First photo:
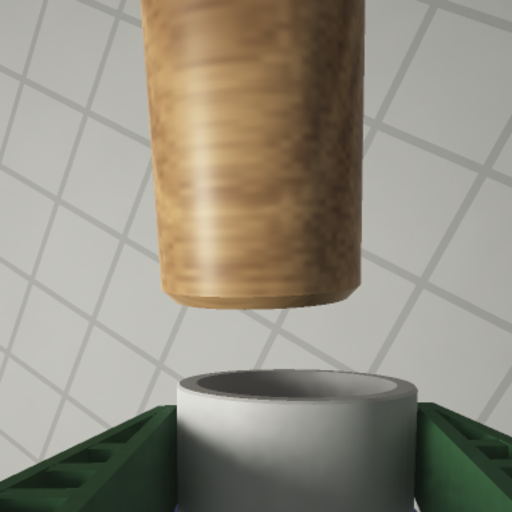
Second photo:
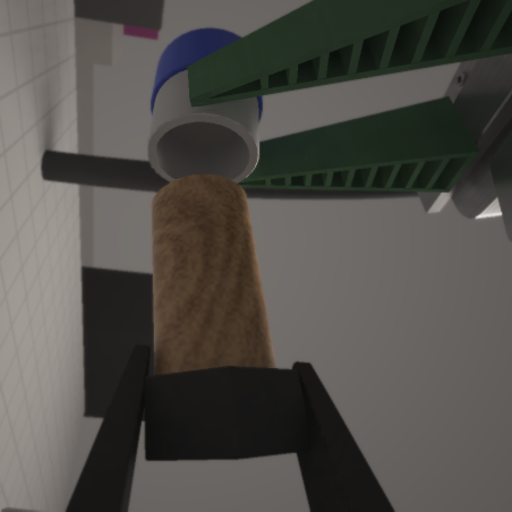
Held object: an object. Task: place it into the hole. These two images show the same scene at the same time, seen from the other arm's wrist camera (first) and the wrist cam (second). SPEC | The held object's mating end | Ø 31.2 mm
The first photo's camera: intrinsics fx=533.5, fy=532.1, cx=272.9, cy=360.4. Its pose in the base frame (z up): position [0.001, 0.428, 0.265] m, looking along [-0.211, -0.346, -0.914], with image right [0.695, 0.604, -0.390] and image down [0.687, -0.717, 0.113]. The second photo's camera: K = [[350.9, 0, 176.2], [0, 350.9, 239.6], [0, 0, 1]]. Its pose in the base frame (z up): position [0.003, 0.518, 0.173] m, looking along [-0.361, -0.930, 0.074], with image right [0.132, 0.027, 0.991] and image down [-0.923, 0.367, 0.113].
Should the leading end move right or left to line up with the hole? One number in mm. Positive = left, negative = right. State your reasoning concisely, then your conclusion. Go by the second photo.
Leading end at (198, 200), hole at (201, 157)
Gap along the axis ≈ 13.3 mm
Pushed straight in, it lands at (200, 168)
Its miss has a component of 0.0 px left
Scale that way ≈ 2.92 px/mm
Offset = 0.0 / 2.92 = 0.0 mm
So: 0.0
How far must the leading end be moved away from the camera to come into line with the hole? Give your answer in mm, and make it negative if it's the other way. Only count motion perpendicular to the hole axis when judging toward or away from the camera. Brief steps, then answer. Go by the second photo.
The second photo: leading end at (198, 200), hole at (201, 157)
The first photo: leading end at (261, 297), hole at (295, 381)
Let g be the gap along the axis, d the offset away from the second photo's camera, and s the offset to the right in the second photo
s ≈ 0.0 mm
In the second photo it looks 13.8 mm out along the axis: 0.75 g + 0.66 d = 13.8
In the first photo it looks -5.6 mm across the axis (right is positive): -0.97 d - 0.23 s = -5.6
Solving: g = 13.3 mm, d = 5.8 mm
So: -5.8
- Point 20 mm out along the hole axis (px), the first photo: (297, 254)
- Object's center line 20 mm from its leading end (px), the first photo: (258, 165)
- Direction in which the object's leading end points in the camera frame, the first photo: [0.02, 0.97, 0.24]
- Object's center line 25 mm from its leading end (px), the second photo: (205, 269)
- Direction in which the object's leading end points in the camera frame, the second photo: [-0.05, -0.88, 0.47]
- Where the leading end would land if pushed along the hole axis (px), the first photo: (261, 380)
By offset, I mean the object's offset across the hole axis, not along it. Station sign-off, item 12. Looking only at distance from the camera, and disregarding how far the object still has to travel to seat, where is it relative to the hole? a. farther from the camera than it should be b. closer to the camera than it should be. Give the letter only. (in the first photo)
a
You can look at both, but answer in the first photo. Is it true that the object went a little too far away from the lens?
Yes
